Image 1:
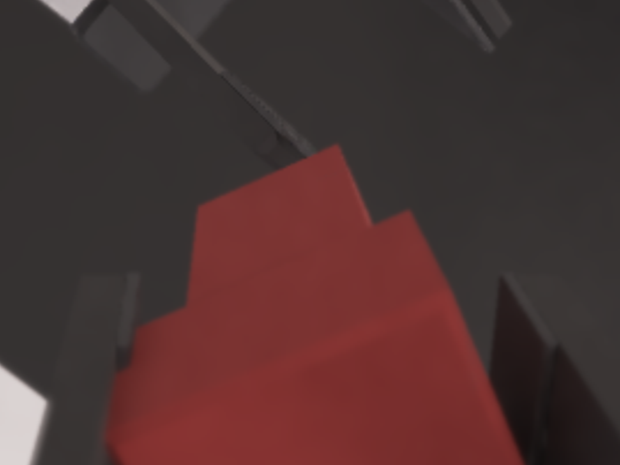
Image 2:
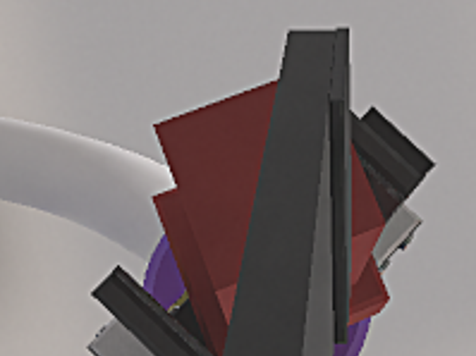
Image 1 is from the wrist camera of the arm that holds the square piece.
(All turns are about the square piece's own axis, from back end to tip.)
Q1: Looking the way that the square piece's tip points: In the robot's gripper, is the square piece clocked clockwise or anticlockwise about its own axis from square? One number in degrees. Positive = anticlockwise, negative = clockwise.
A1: 25

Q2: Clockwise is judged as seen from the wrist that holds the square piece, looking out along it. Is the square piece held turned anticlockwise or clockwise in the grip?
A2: Anticlockwise

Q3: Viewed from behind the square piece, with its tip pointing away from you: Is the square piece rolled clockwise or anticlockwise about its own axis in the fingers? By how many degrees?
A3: Anticlockwise, 25°
